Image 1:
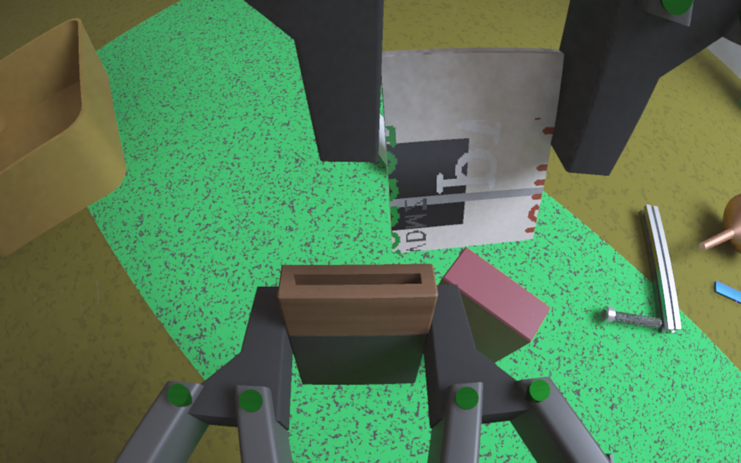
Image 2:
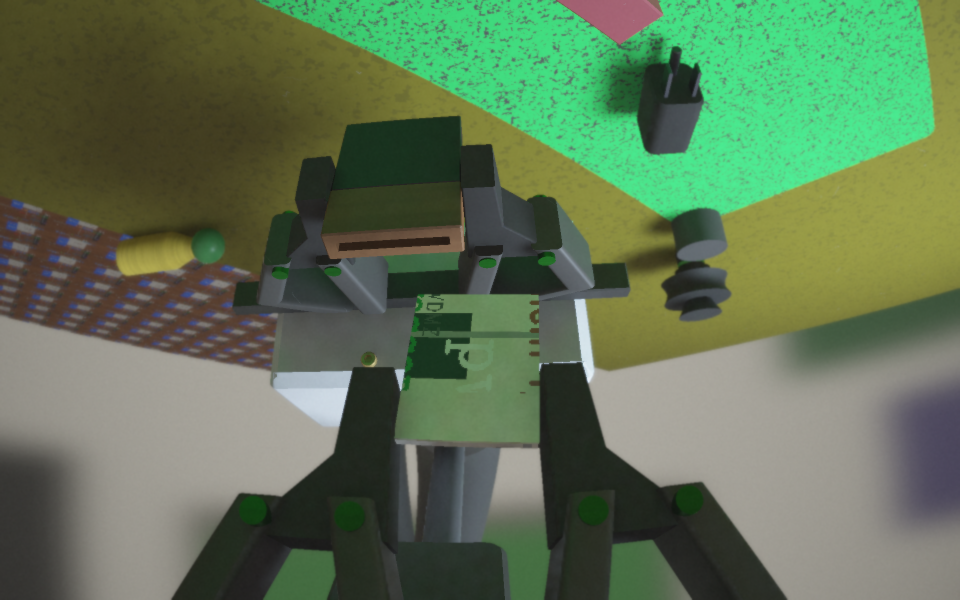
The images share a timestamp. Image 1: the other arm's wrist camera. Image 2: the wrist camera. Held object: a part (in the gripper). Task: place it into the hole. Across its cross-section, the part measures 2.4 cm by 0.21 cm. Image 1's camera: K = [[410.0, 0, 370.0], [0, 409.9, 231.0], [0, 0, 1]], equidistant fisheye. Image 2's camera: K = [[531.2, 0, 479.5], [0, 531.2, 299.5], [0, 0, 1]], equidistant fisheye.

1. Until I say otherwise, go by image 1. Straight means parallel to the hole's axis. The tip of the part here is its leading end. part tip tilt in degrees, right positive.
6
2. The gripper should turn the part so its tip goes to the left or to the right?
So the tip goes to the left.
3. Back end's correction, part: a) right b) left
a
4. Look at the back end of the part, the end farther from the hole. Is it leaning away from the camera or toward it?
Away
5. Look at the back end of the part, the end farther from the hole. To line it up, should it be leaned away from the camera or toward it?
Toward it
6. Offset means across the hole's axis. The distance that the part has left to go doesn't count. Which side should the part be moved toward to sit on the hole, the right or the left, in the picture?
left
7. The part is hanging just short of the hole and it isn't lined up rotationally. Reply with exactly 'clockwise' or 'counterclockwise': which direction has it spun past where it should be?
counterclockwise
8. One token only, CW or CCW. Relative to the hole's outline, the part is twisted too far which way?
CCW
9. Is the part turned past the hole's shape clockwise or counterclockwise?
counterclockwise
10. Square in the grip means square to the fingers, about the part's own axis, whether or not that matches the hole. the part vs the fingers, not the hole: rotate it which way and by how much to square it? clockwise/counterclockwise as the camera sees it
clockwise, 4°
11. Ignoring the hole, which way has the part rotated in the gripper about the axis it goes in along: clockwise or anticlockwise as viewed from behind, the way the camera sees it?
anticlockwise
